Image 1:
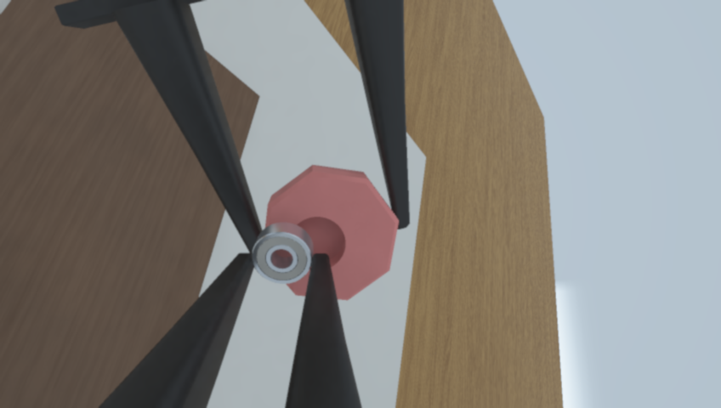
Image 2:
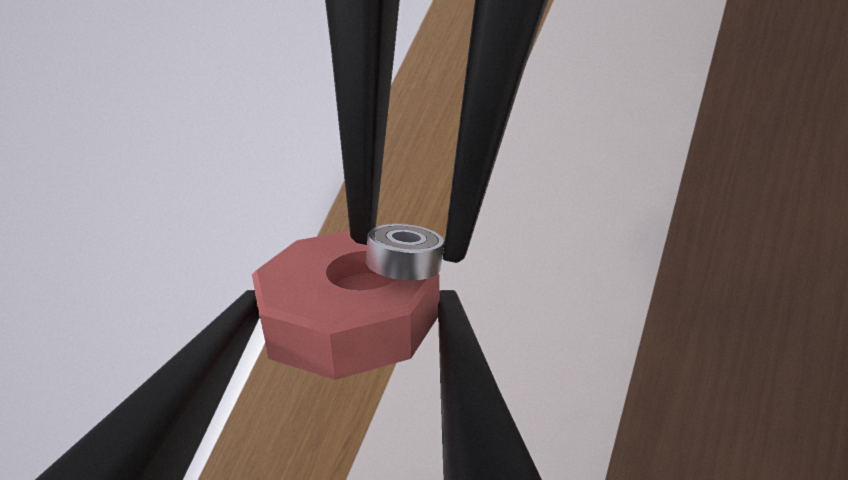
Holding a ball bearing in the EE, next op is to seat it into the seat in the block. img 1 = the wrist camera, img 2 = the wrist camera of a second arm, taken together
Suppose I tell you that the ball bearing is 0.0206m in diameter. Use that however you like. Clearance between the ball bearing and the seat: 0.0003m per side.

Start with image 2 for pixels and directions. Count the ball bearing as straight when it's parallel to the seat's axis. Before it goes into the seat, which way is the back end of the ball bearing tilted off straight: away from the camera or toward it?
The back end is tilted 7° away from the camera.
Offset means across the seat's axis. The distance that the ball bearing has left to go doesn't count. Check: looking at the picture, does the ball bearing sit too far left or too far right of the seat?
Too far right
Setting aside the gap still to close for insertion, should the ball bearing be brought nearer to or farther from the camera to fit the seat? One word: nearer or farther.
farther
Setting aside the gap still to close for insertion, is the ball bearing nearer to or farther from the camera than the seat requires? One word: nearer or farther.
nearer
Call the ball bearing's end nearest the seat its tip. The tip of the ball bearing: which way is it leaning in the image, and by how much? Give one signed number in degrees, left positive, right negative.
7°
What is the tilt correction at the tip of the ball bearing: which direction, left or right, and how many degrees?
Right, 7°
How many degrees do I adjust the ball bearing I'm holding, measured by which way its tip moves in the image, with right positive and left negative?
7°
